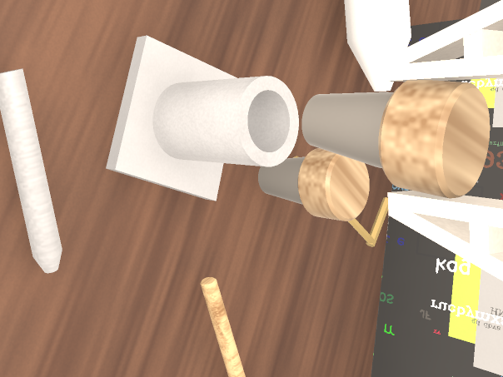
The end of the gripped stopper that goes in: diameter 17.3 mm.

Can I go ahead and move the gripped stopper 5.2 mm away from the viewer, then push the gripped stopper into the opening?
No. Swing the gripped stopper's tail end 7.5° toward the top of the picture and 3.9° toward the viewer, pivoting on its tip. Then make that move, and slide it straight in.
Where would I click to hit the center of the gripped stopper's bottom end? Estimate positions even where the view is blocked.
(317, 120)
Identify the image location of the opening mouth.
(269, 121)
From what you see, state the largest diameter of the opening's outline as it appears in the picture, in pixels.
62 px
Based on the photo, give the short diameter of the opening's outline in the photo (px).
42 px
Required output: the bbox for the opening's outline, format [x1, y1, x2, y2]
[247, 90, 289, 152]
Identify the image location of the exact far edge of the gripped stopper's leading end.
(331, 119)
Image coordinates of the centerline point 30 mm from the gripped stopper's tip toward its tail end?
(446, 138)
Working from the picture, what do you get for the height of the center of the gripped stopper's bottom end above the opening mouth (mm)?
19.4 mm
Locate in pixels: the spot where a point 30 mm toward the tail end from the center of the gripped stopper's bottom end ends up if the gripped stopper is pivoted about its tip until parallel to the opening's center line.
(442, 120)
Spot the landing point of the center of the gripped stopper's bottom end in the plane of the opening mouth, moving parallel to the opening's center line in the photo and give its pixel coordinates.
(256, 120)
